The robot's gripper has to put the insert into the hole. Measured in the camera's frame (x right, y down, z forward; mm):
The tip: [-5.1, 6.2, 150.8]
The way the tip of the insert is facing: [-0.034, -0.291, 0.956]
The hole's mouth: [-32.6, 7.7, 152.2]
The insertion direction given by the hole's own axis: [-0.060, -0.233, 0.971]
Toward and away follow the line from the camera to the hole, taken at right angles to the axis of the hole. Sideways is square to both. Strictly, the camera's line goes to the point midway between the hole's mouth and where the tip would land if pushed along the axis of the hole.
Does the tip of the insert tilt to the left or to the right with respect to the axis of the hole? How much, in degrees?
right, 1 degree
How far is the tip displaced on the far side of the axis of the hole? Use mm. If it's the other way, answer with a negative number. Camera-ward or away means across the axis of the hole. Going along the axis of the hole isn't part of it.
-8.1
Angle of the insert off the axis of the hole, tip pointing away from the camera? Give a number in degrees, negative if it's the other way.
-4
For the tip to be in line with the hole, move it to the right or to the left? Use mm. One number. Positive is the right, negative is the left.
-26.2
